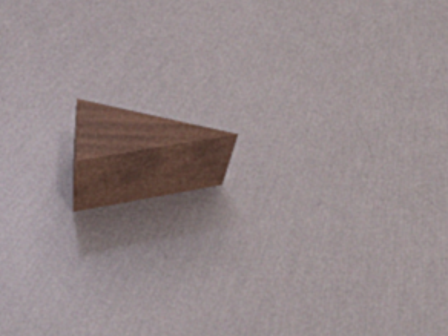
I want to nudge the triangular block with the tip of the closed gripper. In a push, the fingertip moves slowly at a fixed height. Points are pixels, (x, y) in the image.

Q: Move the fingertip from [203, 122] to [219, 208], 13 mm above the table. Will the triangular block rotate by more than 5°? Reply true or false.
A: true
